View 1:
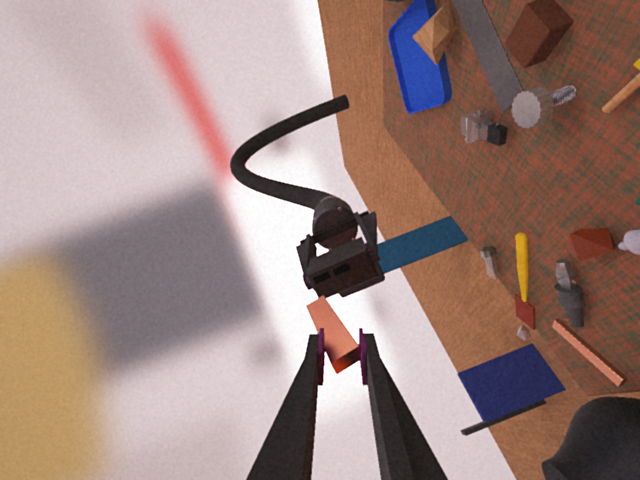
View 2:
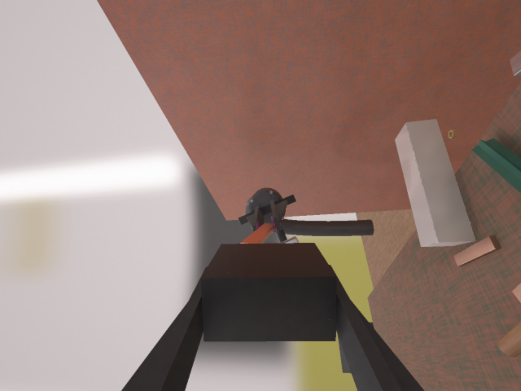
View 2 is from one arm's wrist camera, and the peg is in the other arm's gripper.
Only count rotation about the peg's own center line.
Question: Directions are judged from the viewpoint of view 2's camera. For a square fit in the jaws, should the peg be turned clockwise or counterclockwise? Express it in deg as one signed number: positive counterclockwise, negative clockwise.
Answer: 25
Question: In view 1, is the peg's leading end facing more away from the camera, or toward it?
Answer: away
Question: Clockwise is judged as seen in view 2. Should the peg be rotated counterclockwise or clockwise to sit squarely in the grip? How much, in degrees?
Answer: counterclockwise, 25°
